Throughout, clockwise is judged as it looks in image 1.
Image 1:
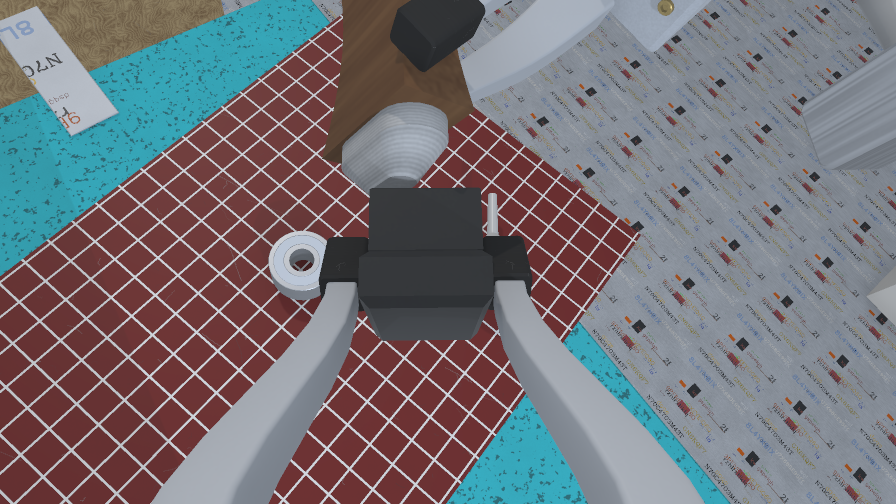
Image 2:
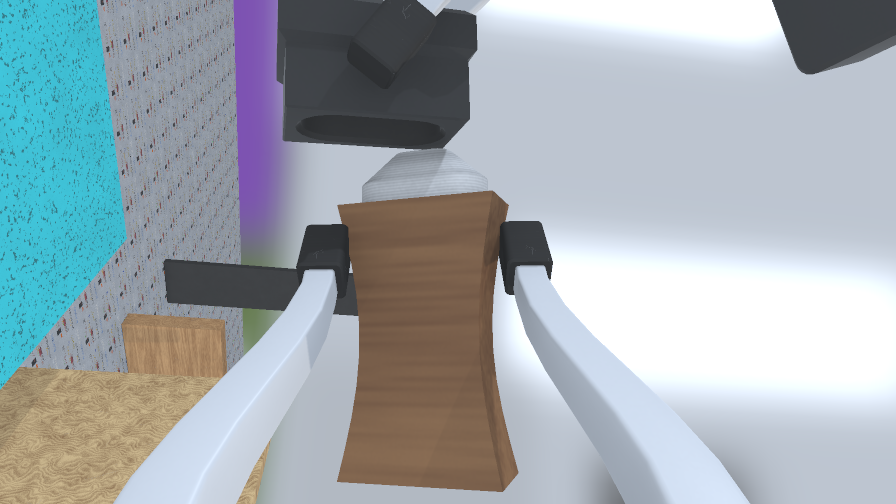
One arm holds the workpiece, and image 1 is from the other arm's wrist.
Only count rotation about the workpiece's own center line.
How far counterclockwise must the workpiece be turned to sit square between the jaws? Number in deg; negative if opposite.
19.4
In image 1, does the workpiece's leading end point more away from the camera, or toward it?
toward
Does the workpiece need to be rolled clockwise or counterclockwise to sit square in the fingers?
counterclockwise
